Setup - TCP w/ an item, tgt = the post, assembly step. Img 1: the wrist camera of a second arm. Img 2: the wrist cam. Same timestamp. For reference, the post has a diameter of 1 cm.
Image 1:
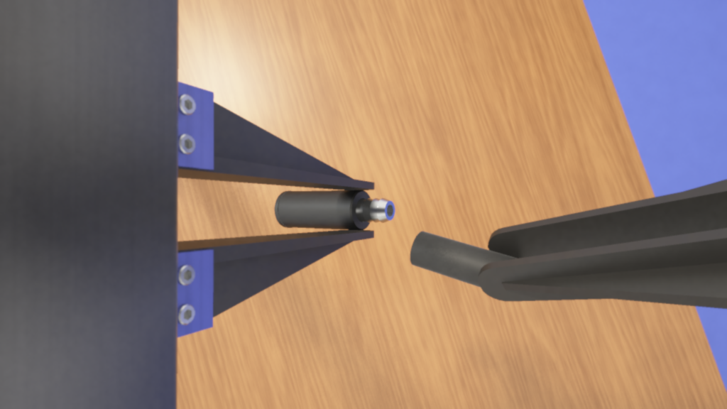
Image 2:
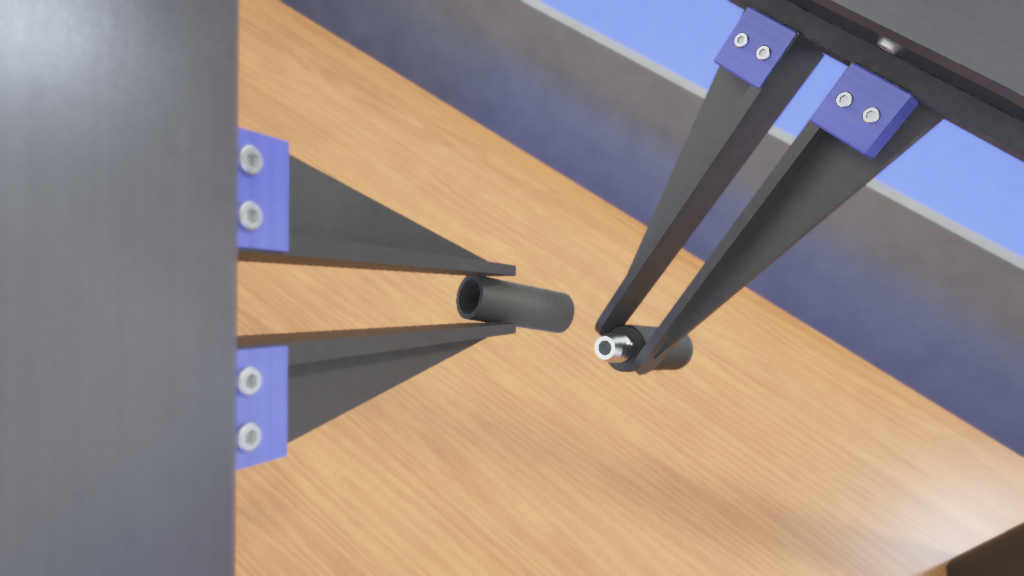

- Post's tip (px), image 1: (390, 210)
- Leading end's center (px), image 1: (417, 247)
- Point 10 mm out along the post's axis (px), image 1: (412, 210)
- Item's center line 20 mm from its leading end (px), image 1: (468, 263)
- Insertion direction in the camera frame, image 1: [-0.83, -0.01, 0.56]
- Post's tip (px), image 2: (604, 347)
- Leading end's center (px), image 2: (560, 312)
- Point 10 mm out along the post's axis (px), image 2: (589, 347)
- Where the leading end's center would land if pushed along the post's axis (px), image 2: (582, 314)
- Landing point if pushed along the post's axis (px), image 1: (386, 246)

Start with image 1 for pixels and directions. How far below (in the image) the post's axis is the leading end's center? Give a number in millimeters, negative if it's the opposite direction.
14.0

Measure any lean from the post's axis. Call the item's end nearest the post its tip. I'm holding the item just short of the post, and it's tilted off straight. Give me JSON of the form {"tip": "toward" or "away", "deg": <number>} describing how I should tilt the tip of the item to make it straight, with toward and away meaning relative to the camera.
{"tip": "away", "deg": 6.1}

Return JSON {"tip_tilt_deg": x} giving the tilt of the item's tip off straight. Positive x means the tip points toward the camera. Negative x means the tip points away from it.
{"tip_tilt_deg": 6.1}

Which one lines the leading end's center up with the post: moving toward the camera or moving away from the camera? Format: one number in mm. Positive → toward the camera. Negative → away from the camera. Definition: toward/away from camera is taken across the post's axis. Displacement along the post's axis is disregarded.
-1.8

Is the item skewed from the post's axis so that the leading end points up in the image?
Yes
